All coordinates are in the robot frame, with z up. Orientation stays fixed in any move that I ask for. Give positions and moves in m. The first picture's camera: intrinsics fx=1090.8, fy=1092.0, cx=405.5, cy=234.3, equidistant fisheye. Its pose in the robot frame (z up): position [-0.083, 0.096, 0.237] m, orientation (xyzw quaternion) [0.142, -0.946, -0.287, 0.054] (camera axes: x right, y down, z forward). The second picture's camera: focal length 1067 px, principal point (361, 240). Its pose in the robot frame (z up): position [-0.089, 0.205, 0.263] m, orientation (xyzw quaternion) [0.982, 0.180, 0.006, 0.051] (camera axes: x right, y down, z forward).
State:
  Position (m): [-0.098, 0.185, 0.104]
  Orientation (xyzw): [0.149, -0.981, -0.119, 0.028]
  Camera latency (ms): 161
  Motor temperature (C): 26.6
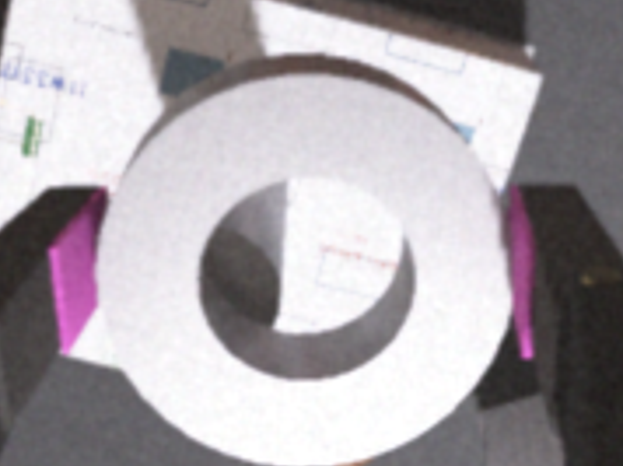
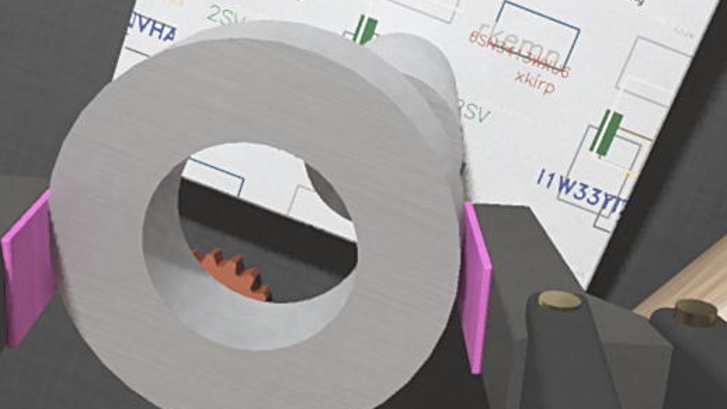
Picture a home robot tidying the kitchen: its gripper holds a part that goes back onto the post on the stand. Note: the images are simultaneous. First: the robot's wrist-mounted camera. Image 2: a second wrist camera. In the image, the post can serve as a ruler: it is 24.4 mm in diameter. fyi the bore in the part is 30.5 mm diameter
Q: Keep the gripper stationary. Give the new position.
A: [-0.098, 0.185, 0.104]
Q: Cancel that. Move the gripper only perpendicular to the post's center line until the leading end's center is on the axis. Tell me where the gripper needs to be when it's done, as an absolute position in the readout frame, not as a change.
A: [-0.086, 0.199, 0.107]
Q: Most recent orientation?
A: [0.149, -0.981, -0.119, 0.028]
